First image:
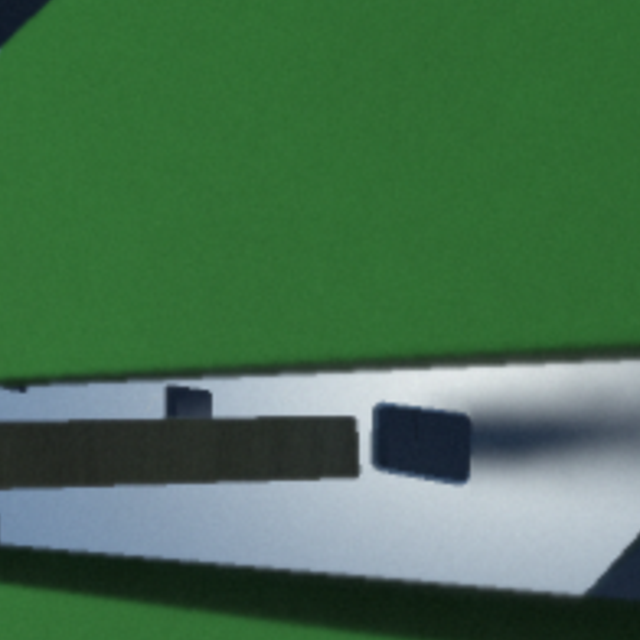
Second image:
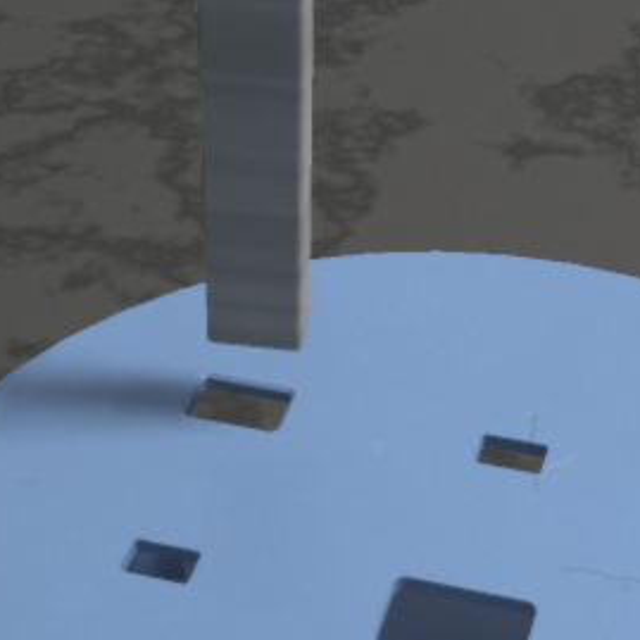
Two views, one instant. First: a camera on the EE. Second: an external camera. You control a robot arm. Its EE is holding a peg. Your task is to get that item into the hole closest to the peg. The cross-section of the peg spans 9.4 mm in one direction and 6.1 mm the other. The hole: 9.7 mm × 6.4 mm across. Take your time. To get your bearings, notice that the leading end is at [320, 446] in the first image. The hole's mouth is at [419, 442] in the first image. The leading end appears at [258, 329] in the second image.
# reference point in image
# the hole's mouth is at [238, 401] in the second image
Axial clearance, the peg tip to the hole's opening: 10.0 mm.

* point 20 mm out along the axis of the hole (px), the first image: [260, 458]
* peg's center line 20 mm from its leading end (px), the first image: [151, 450]
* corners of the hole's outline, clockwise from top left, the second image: [203, 374], [293, 390], [275, 430], [183, 412]
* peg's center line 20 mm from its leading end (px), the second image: [257, 169]
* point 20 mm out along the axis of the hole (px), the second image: [233, 244]
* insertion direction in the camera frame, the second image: [-0.01, 0.76, 0.65]
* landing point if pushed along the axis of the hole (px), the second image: [260, 405]
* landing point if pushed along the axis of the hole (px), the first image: [397, 439]

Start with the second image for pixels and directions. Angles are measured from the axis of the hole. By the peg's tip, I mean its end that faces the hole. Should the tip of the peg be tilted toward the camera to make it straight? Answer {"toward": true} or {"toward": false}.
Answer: {"toward": true}

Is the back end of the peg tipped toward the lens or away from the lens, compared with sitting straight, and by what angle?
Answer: Toward the lens, 3.2°

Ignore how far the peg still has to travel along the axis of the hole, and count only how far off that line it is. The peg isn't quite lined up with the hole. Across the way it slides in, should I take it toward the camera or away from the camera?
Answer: away

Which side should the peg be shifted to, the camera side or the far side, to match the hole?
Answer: The far side, 1 mm.

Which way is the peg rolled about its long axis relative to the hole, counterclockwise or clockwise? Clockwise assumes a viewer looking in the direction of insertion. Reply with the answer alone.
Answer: counterclockwise

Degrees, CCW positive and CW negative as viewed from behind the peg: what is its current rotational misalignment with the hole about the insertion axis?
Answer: 8.3°

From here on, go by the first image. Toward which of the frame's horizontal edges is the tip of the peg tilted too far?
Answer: Toward the bottom edge

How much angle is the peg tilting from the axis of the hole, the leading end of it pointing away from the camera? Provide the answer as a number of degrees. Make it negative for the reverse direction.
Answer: -1.0

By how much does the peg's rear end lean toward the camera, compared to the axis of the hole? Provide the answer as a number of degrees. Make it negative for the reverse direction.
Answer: -1.0
